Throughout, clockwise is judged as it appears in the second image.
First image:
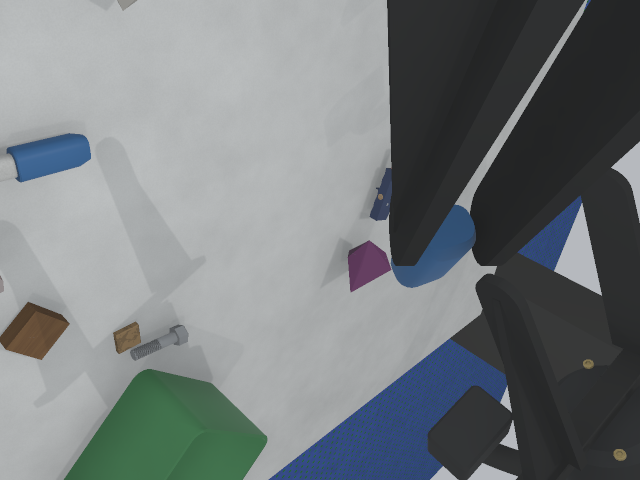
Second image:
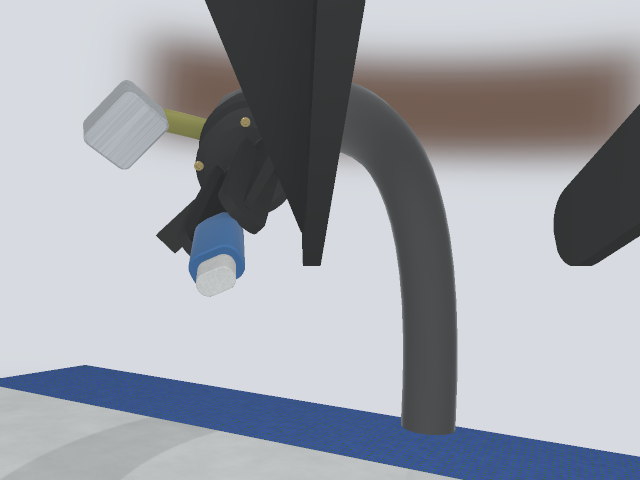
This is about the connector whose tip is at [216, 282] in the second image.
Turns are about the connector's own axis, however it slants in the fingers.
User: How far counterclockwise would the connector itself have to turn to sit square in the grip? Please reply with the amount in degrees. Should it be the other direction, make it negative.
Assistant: +20
